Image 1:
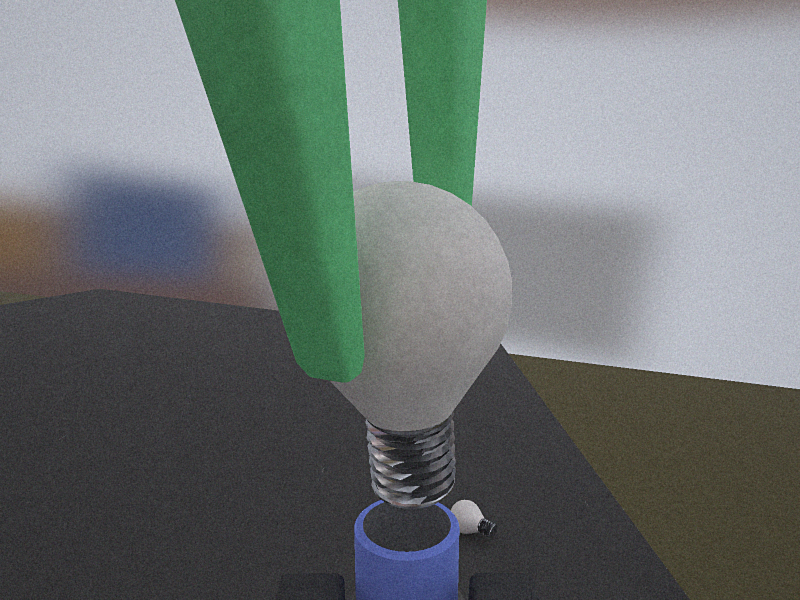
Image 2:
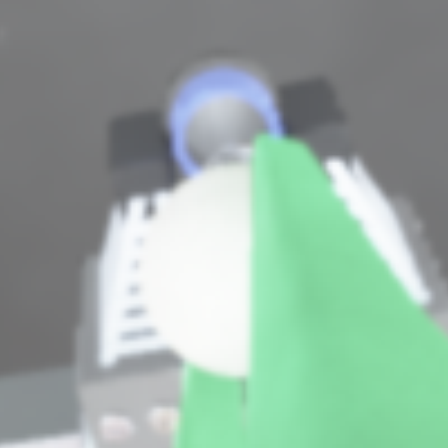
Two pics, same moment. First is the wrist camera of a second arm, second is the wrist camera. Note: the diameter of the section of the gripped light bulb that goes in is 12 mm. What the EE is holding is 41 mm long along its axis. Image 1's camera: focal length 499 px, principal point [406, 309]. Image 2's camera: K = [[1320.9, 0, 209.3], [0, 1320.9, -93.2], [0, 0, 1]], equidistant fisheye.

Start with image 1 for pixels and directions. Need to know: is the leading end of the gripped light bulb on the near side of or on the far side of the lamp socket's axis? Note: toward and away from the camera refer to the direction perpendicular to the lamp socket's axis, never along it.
near side
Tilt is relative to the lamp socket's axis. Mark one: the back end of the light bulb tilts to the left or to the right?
left
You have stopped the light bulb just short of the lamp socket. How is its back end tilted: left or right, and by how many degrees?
Left, 4°
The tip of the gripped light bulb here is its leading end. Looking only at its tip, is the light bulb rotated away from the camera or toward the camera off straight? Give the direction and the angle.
Away from the camera, 8°
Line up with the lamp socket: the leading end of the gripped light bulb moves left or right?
left
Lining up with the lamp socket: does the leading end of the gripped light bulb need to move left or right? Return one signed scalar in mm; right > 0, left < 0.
-1
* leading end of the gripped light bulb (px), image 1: [413, 482]
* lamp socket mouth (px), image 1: [406, 522]
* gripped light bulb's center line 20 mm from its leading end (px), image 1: [404, 350]
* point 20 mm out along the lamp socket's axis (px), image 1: [406, 397]
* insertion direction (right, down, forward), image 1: [0.00, 0.98, 0.18]
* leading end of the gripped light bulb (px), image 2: [242, 179]
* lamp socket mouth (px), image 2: [227, 138]
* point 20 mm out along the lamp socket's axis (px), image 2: [234, 174]
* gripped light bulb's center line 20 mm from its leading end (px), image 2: [246, 242]
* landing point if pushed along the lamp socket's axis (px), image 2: [239, 163]
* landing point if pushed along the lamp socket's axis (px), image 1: [413, 540]
